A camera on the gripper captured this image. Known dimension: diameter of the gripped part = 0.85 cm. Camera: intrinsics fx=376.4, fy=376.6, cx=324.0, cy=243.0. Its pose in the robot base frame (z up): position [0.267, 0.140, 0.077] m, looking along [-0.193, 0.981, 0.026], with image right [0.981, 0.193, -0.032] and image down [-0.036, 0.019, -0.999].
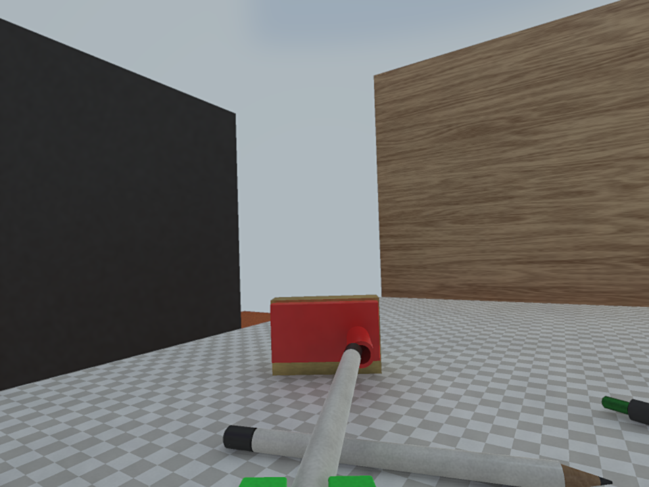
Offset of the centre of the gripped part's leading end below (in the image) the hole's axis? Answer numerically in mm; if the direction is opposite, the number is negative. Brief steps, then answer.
Leading end at (353, 350), hole at (361, 354)
Gap along the axis ≈ 2.3 mm
Pushed straight in, it lands at (353, 349)
Its miss has a component of 4.9 px up in the image
Scale that way ≈ 1.99 px/mm
Offset = 4.9 / 1.99 = 2.5 mm
Final answer: -2.5
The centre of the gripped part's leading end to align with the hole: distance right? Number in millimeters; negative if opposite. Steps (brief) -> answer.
Leading end at (353, 350), hole at (361, 354)
Gap along the axis ≈ 2.3 mm
Pushed straight in, it lands at (353, 349)
Its miss has a component of 7.7 px left
Scale that way ≈ 1.98 px/mm
Offset = 7.7 / 1.98 = 3.9 mm
Final answer: 3.9
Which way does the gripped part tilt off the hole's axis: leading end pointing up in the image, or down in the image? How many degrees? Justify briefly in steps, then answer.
Leading end at (353, 350)
50 mm back along its center line: (343, 386)
If it were straight, that would be at (358, 386)
The difference has a component of 0.8 px down in the image
At about 2.75 px/mm, that's 0.8 / 2.75 = 0.3 mm
Its back end leans asin(0.3 / 50) = 0° that way
Final answer: 0°
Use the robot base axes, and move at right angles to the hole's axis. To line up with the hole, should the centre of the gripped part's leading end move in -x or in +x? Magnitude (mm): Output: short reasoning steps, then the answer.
Move right ≈ 3.9 mm, along [0.99, 0.15, -0.03]
Move down in the image ≈ 2.5 mm, along [-0.03, 0.00, -1.00]
x: 3.9 × 0.99 + 2.5 × -0.03 = 3.8 mm
Final answer: +x, 3.8 mm
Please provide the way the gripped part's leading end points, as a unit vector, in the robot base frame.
[-0.04, 1.00, 0.00]
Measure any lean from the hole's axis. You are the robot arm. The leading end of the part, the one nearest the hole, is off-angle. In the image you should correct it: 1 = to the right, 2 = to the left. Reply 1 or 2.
2
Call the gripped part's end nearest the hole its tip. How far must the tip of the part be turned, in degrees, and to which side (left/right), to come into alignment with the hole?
6 degrees, left
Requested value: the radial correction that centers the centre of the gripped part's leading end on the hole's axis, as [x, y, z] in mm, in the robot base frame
[3.8, 0.6, -2.6]
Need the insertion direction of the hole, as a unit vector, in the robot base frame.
[-0.15, 0.99, 0.00]
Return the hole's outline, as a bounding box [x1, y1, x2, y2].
[351, 344, 370, 364]
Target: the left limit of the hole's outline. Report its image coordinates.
(351, 354)
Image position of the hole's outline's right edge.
(370, 354)
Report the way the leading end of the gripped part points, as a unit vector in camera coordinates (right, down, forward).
[0.15, 0.02, 0.99]
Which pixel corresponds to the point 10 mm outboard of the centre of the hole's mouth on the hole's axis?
(362, 360)
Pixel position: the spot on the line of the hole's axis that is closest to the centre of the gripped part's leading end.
(361, 355)
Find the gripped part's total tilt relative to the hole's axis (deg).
6°
